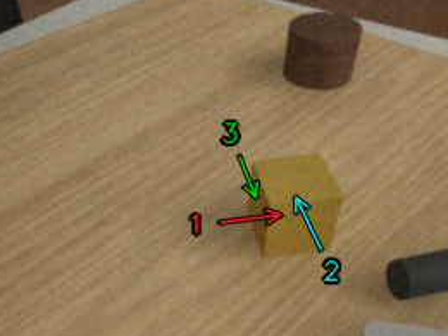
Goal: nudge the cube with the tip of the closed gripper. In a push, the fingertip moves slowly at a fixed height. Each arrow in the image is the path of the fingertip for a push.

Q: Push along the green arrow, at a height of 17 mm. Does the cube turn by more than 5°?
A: Yes.
